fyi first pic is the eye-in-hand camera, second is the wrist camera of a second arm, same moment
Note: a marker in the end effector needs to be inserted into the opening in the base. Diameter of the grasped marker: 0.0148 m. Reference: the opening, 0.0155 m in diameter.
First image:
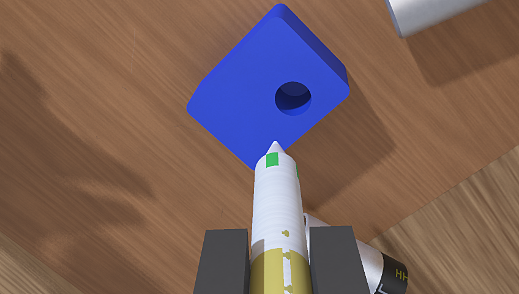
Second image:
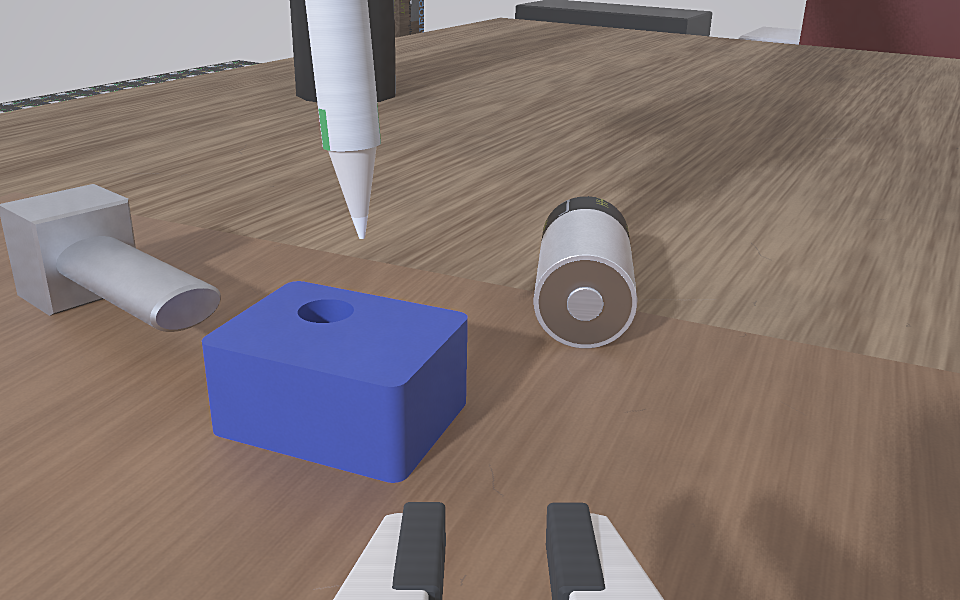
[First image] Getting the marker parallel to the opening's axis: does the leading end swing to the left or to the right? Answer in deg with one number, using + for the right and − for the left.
4
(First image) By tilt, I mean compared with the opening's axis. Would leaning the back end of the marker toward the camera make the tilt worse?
Yes
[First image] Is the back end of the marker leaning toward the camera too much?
Yes
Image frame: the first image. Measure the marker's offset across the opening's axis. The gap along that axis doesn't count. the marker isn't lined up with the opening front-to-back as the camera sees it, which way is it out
back, away from the camera
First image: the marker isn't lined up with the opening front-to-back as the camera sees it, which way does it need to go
forward, toward the camera
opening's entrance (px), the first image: (293, 99)
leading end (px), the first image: (275, 142)
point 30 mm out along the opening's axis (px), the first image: (289, 129)
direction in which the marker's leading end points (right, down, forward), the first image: [0.02, -0.42, 0.91]
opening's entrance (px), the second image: (325, 310)
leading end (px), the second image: (362, 238)
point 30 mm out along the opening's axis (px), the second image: (320, 208)
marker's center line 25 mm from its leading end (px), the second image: (352, 144)
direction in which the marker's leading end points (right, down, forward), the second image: [0.05, 0.93, 0.36]
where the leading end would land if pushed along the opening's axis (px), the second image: (364, 314)
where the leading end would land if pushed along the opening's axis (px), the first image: (279, 119)
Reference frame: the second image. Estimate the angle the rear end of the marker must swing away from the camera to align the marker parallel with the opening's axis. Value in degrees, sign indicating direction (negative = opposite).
-4
